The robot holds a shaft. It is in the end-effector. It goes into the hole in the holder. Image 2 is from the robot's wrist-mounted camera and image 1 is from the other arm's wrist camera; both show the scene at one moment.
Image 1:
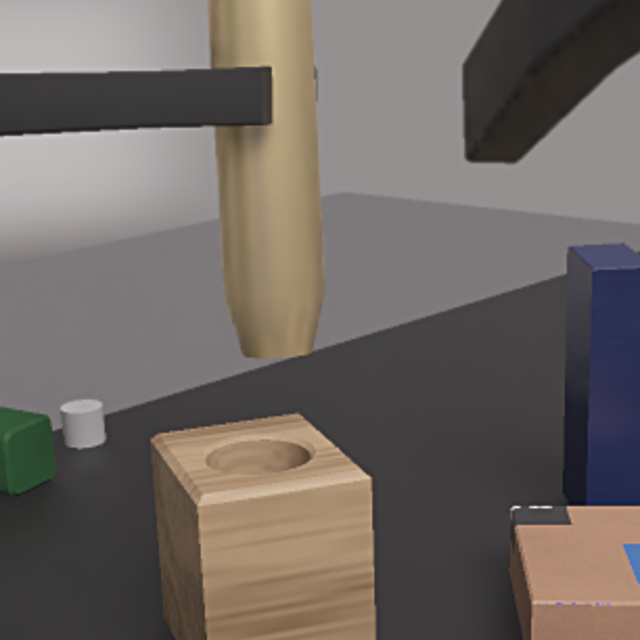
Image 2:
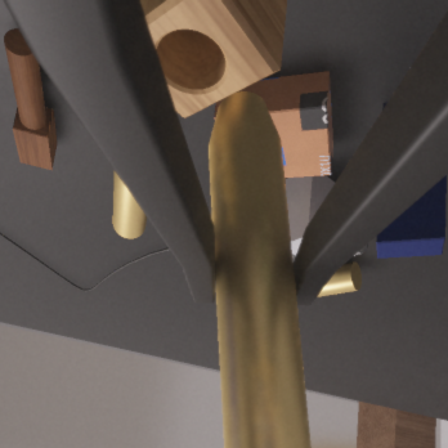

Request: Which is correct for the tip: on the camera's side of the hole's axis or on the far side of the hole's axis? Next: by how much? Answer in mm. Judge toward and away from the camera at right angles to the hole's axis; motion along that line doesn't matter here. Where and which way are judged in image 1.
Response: 18.1 mm to the far side
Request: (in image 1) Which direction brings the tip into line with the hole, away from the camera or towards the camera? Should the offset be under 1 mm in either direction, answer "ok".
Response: Towards
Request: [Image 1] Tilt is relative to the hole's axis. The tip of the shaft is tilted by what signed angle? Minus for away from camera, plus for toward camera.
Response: +10°
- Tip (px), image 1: x=277, y=353
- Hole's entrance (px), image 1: x=257, y=453
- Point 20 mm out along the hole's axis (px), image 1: x=252, y=366
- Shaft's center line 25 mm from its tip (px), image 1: x=271, y=244
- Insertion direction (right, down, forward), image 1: [0.07, 0.95, 0.29]
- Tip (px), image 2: x=242, y=112
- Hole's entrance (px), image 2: x=190, y=64
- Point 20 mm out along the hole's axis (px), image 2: x=183, y=116
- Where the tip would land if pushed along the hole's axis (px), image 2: x=247, y=66
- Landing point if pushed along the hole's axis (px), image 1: x=280, y=424
